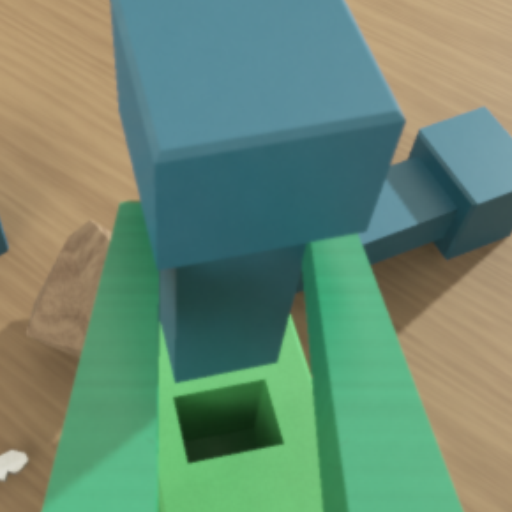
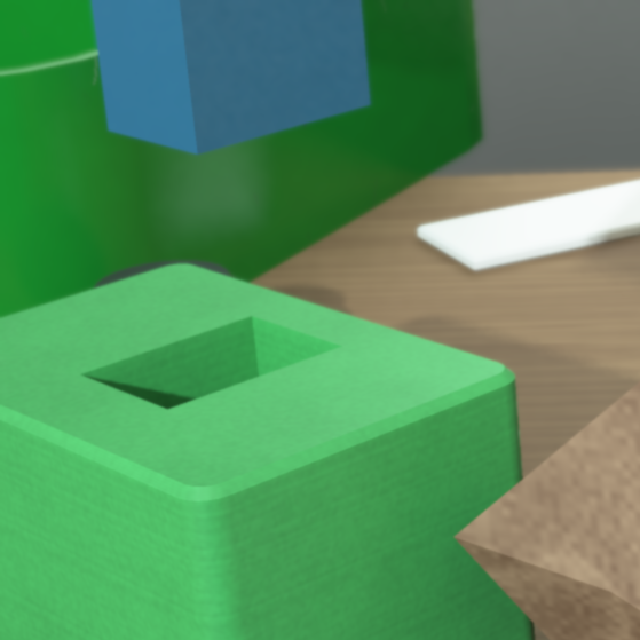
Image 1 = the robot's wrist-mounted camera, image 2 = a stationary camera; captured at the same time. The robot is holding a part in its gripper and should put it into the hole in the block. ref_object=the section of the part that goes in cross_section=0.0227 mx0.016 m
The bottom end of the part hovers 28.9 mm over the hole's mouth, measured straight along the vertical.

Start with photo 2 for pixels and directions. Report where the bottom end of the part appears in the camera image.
(240, 117)

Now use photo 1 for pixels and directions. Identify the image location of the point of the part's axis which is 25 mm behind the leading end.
(223, 282)

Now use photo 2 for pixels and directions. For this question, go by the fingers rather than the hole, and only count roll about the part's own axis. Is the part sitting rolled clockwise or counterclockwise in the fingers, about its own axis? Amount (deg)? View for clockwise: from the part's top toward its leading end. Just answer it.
12 deg counterclockwise

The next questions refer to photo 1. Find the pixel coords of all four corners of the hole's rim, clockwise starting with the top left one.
(172, 396), (265, 378), (284, 444), (187, 463)

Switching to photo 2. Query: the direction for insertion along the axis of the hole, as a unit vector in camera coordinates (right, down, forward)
[0.06, 0.94, 0.34]

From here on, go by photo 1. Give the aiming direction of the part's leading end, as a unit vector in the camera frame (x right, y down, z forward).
[0.01, 0.56, 0.83]

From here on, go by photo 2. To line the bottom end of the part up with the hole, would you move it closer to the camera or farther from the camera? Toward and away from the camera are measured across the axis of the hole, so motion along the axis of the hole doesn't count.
Farther

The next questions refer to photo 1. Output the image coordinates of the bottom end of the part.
(217, 340)

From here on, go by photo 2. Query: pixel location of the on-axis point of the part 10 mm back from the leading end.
(230, 25)

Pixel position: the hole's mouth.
(211, 360)

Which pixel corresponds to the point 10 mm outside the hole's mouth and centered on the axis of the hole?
(201, 276)

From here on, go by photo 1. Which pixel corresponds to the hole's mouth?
(227, 420)

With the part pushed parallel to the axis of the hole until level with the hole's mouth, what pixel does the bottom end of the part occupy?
(212, 391)

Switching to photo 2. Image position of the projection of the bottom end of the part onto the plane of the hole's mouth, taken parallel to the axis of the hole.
(269, 370)

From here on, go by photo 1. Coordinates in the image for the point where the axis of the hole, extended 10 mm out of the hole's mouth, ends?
(230, 404)

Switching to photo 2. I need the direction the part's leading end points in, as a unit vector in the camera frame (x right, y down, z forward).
[0.06, 0.94, 0.34]

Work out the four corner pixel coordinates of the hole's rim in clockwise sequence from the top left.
(79, 374), (251, 316), (342, 346), (167, 409)

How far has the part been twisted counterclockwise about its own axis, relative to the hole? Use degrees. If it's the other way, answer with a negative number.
0
